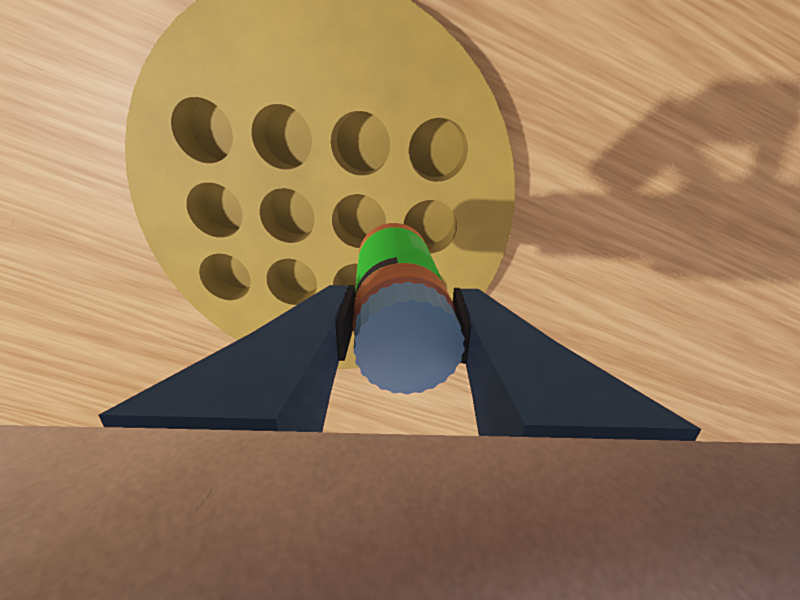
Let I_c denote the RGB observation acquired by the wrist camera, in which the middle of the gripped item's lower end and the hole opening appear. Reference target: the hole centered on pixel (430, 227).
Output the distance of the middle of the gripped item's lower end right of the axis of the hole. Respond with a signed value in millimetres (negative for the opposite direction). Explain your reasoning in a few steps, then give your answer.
Leading end at (393, 255), hole at (430, 227)
Gap along the axis ≈ 67.3 mm
Pushed straight in, it lands at (397, 220)
Its miss has a component of 32.9 px left
Scale that way ≈ 1.58 px/mm
Offset = 32.9 / 1.58 = 20.8 mm
Answer: -20.8

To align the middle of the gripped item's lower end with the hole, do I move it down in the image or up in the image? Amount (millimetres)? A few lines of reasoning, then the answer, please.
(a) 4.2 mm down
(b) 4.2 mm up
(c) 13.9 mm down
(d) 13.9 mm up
Leading end at (393, 255), hole at (430, 227)
Gap along the axis ≈ 67.3 mm
Pushed straight in, it lands at (397, 220)
Its miss has a component of 6.6 px up in the image
Scale that way ≈ 1.57 px/mm
Offset = 6.6 / 1.57 = 4.2 mm
Answer: a

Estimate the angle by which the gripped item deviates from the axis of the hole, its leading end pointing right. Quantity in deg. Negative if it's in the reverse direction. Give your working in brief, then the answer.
Leading end at (393, 255)
50 mm back along its center line: (401, 302)
If it were straight, that would be at (387, 303)
The difference has a component of 13.7 px right
At about 2.92 px/mm, that's 13.7 / 2.92 = 4.7 mm
Its tail end leans asin(4.7 / 50) = 5° that way, so its leading end points left
Answer: -5

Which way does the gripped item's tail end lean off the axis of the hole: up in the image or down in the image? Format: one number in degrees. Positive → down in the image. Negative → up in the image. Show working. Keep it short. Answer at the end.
Leading end at (393, 255)
50 mm back along its center line: (401, 302)
If it were straight, that would be at (387, 303)
The difference has a component of 0.4 px up in the image
At about 2.61 px/mm, that's 0.4 / 2.61 = 0.2 mm
Its tail end leans asin(0.2 / 50) = 0° that way
Answer: 0

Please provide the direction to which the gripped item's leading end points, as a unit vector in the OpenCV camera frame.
[-0.09, -0.44, 0.89]

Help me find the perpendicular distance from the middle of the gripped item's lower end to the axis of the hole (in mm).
21.2
